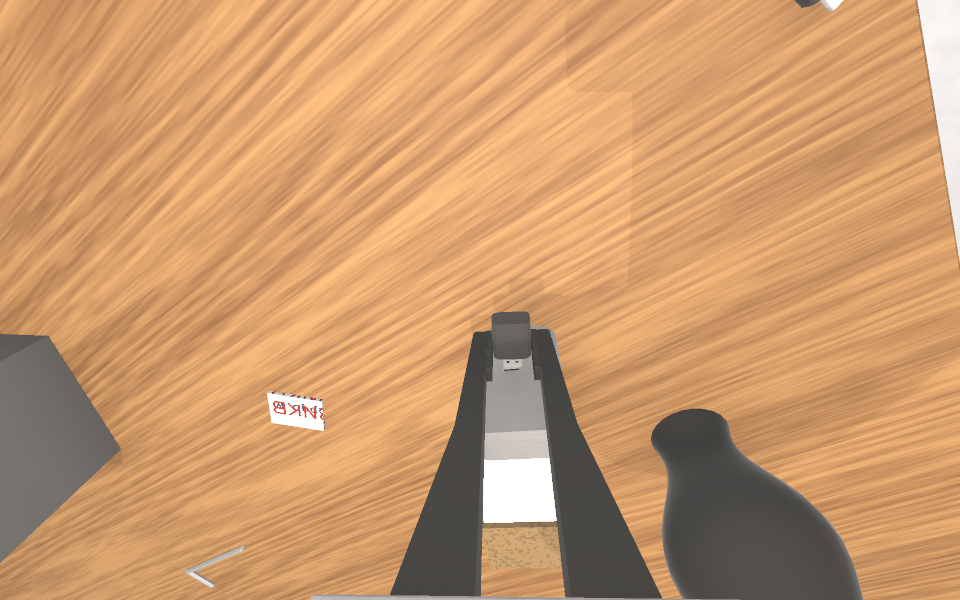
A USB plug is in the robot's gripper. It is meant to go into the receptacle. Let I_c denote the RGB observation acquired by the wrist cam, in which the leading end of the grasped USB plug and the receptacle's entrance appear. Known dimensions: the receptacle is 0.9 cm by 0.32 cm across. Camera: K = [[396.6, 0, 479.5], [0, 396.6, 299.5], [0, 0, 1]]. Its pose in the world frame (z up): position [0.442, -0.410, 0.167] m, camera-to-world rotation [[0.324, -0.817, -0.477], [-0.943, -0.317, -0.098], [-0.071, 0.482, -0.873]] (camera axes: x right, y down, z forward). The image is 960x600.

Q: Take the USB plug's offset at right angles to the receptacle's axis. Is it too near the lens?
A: Yes
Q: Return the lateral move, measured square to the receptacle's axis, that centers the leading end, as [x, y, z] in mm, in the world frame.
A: [-0.4, 0.7, -1.1]
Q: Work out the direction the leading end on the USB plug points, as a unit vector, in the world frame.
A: [-0.92, -0.39, -0.10]
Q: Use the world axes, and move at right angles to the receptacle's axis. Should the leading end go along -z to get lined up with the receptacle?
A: yes
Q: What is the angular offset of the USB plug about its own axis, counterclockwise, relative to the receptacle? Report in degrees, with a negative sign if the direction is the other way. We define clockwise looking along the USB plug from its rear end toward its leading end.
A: 1
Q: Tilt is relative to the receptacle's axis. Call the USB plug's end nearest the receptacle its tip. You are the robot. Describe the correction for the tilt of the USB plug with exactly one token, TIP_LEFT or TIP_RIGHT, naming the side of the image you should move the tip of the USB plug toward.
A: TIP_RIGHT
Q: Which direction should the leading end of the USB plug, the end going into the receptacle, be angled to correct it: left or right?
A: right
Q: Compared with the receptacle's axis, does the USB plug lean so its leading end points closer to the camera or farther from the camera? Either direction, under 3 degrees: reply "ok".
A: farther
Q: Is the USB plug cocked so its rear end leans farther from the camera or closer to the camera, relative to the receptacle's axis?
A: closer
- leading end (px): x=512, y=365
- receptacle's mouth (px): x=511, y=368
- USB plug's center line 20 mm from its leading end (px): x=511, y=327
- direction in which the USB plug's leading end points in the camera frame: [0.08, 0.82, 0.56]
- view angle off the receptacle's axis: 52 degrees
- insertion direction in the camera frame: [0.15, 0.87, 0.47]
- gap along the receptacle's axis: 2.1 mm
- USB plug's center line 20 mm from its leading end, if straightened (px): x=506, y=325
